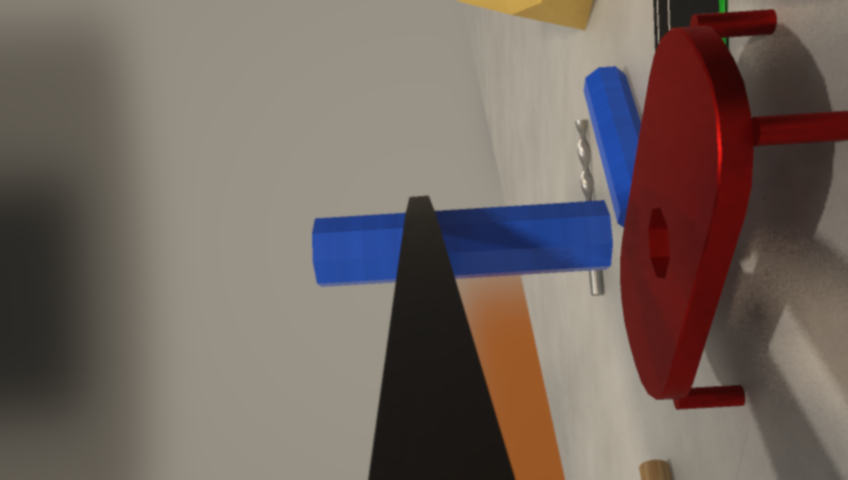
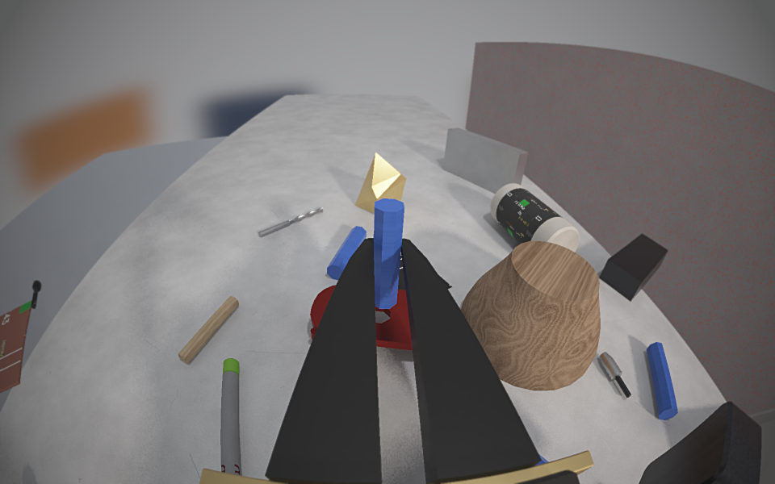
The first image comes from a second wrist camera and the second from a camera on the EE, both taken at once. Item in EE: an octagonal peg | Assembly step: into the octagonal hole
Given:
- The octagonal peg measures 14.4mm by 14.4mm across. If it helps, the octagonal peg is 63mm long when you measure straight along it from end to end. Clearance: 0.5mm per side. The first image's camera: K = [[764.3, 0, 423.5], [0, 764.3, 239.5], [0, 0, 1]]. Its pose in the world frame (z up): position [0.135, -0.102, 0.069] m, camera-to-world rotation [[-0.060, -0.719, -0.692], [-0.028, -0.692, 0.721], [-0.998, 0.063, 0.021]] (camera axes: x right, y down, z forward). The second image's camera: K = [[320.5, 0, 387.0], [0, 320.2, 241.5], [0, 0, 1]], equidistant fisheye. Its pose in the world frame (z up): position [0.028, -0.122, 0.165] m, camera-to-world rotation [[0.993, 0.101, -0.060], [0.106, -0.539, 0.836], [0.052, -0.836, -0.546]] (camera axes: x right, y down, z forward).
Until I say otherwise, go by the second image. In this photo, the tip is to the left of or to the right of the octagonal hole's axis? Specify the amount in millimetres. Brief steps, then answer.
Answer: Tip at (384,300), octagonal hole at (377,313)
Gap along the axis ≈ 12.0 mm
Pushed straight in, it lands at (383,314)
Its miss has a component of 5.4 px right
Scale that way ≈ 1.61 px/mm
Offset = 5.4 / 1.61 = 3.4 mm
Final answer: right, 3.4 mm
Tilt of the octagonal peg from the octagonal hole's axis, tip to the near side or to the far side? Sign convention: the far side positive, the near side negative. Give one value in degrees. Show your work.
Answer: If it were straight, the octagonal peg would be seen about 46° from end-on
It's seen about 47° from end-on
Its tail end leans 47 - 46 = 1° to the far side, so its tip points to the near side
Final answer: -1
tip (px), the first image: (605,235)
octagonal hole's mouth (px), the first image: (658,243)
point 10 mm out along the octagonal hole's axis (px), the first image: (612,245)
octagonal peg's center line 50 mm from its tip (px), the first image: (375,249)
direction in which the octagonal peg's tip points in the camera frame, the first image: [1.00, -0.06, -0.03]
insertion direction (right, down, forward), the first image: [1.00, -0.06, -0.02]
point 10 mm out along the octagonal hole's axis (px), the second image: (378,302)
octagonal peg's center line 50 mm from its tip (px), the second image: (388,227)
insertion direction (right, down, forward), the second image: [-0.05, 0.84, 0.55]
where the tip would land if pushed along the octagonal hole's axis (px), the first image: (660,231)
